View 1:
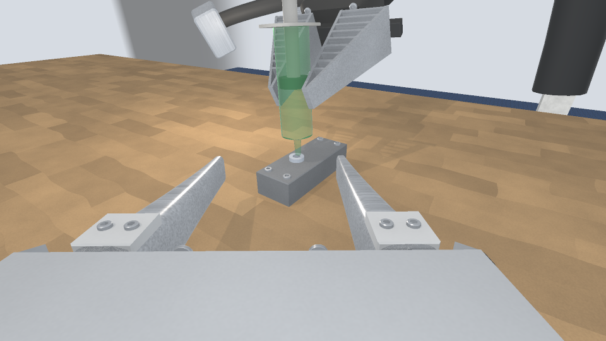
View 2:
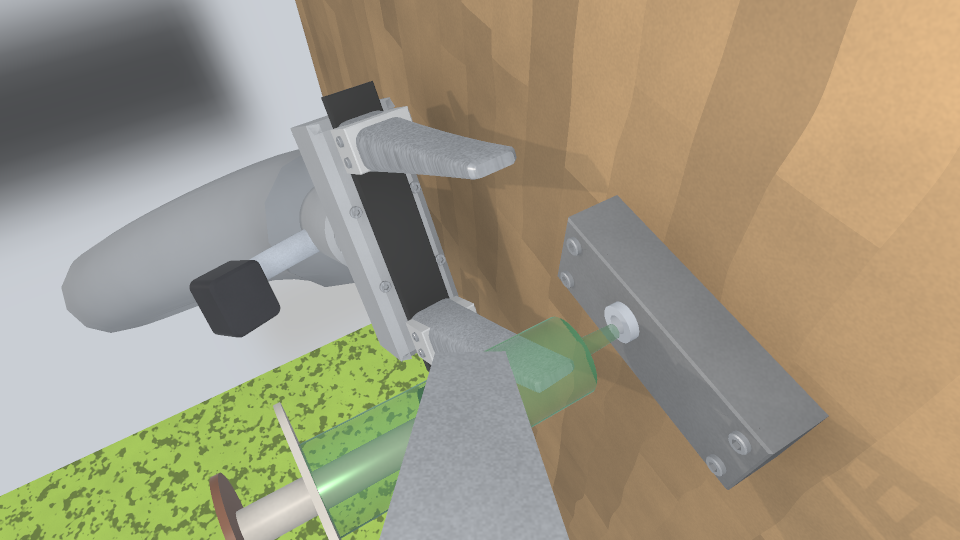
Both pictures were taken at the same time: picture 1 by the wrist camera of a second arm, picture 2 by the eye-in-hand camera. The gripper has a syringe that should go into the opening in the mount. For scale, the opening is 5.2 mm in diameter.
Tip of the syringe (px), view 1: (298, 154)
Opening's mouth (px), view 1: (296, 156)
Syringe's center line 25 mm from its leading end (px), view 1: (296, 118)
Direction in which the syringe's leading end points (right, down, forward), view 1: [0.05, 0.90, 0.43]
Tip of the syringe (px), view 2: (614, 330)
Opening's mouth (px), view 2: (617, 324)
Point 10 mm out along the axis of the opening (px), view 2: (584, 342)
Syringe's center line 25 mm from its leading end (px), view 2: (532, 375)
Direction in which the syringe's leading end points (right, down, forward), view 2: [0.85, -0.38, 0.37]
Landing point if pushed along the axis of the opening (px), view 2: (618, 328)
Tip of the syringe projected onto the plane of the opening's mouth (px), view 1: (298, 156)

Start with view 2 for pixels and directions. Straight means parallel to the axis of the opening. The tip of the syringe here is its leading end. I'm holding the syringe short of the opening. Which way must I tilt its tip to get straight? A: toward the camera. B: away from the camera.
A

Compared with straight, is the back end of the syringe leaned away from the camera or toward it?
Toward the camera

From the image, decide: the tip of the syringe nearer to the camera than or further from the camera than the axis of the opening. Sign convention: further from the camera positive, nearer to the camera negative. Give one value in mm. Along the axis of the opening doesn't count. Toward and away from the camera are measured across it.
0.6

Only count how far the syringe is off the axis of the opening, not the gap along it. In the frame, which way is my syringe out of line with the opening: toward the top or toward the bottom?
bottom

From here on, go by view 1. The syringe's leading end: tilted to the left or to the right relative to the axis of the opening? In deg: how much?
2° right
